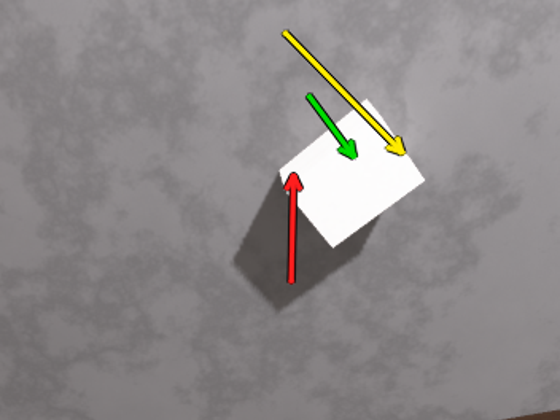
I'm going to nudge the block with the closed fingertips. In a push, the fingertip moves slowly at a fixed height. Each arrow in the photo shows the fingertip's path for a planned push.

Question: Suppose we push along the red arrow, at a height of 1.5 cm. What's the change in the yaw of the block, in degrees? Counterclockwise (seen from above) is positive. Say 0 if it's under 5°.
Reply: -27
